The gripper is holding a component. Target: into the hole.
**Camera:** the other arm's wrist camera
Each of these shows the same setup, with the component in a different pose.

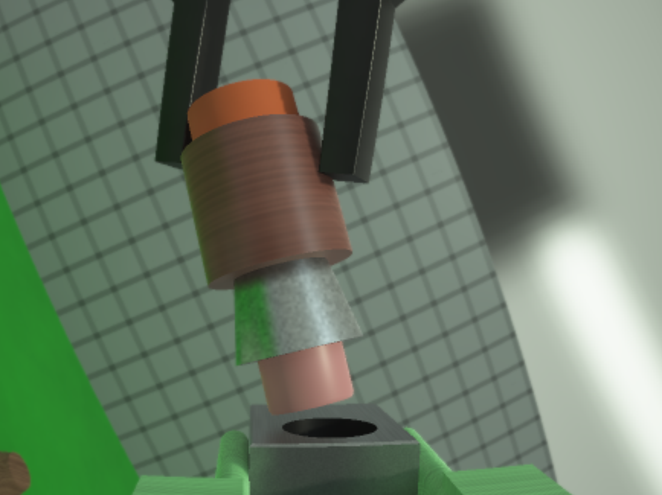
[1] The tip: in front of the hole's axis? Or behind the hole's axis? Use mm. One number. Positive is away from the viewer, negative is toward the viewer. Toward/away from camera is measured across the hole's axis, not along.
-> 2
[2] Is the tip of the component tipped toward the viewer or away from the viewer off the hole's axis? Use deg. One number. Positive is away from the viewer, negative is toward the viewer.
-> -6
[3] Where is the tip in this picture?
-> [312, 405]
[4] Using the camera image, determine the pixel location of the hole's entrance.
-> [329, 427]

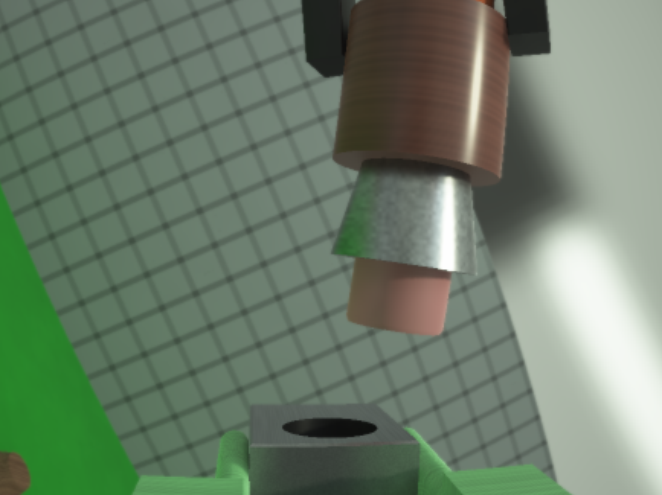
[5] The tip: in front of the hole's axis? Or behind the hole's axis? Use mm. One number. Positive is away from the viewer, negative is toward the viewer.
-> -11
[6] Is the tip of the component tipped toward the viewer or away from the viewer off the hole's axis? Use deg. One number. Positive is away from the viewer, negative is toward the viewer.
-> 2
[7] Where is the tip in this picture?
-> [393, 327]
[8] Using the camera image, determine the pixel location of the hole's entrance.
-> [329, 427]

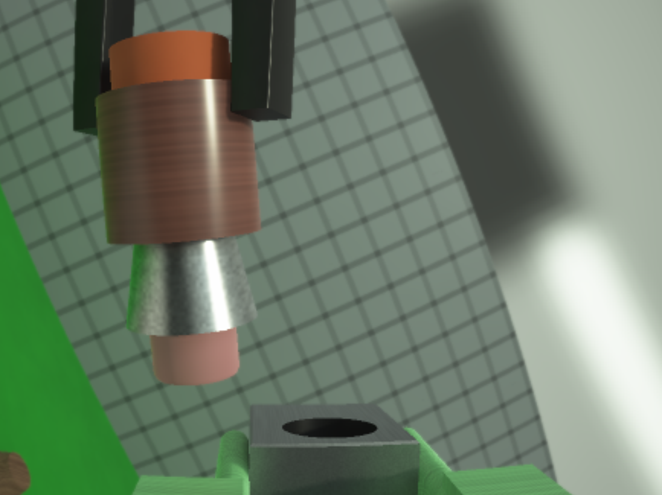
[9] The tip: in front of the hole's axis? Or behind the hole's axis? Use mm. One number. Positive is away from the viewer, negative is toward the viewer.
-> 4
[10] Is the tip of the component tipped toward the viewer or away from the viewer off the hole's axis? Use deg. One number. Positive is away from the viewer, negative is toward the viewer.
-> 10
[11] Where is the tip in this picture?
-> [197, 372]
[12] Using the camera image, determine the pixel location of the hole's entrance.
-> [329, 427]

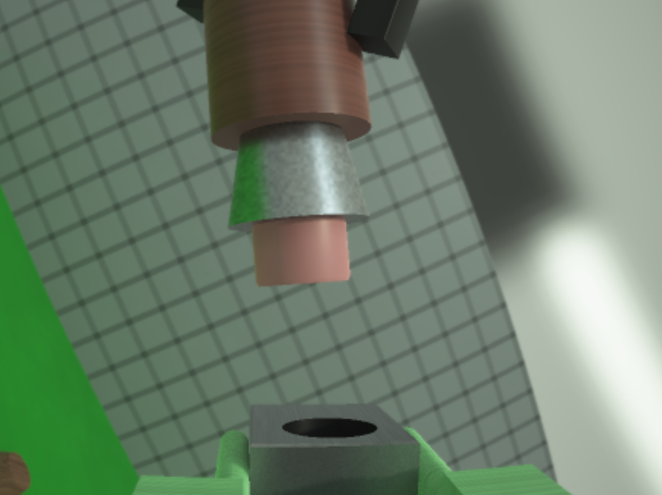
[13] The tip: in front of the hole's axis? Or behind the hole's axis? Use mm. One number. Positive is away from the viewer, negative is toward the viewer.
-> -7
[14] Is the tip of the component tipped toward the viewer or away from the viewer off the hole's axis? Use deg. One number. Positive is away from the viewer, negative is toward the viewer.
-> 1
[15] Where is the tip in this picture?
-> [303, 283]
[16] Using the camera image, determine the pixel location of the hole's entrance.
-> [329, 427]

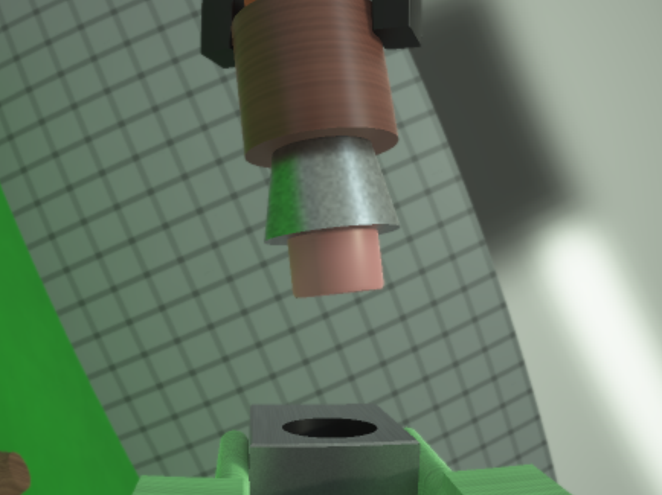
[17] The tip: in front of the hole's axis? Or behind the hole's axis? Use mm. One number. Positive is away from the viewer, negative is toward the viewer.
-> -4
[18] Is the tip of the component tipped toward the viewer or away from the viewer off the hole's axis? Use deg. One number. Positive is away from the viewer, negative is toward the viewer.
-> -1
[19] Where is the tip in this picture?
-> [338, 293]
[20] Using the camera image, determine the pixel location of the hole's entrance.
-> [329, 427]

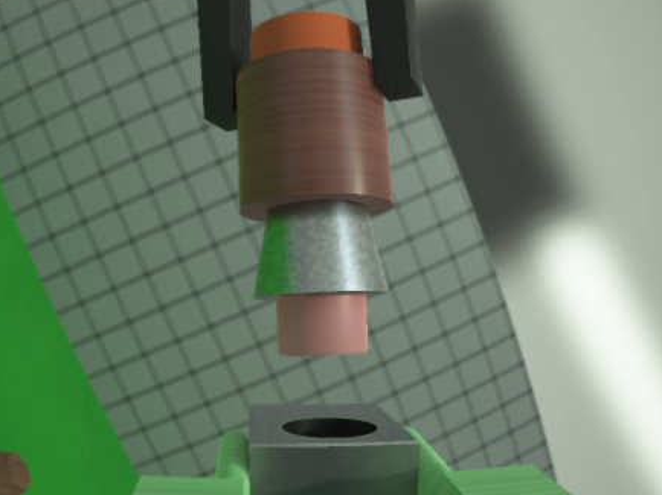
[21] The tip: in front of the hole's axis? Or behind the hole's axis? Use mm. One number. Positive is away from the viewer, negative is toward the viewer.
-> -2
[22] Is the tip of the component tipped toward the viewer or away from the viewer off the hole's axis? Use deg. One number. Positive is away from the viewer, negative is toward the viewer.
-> -3
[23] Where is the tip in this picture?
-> [323, 353]
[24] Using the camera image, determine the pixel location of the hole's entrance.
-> [329, 427]

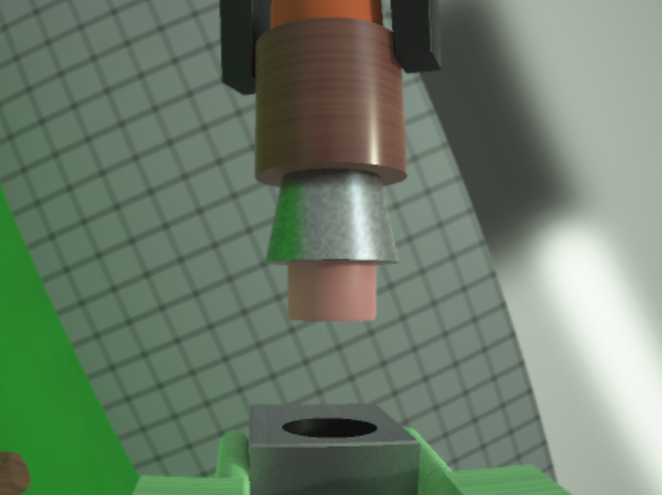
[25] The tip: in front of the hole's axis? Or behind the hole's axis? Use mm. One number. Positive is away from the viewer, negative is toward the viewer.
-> 0
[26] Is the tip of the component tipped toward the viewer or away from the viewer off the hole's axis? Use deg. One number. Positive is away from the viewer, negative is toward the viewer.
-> 0
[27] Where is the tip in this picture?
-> [331, 319]
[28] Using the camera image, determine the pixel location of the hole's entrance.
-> [329, 427]

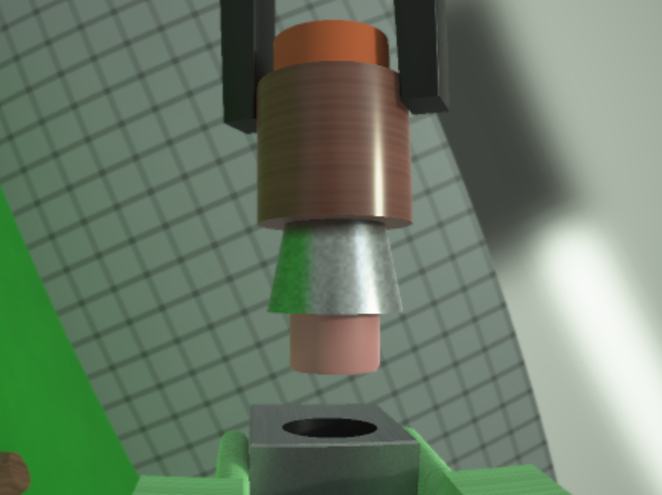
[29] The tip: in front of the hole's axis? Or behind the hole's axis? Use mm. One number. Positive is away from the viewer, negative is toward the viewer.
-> -2
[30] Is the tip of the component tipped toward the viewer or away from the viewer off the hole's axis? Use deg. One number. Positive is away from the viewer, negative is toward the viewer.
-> 0
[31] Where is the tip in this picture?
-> [334, 369]
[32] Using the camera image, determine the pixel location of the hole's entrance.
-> [329, 427]
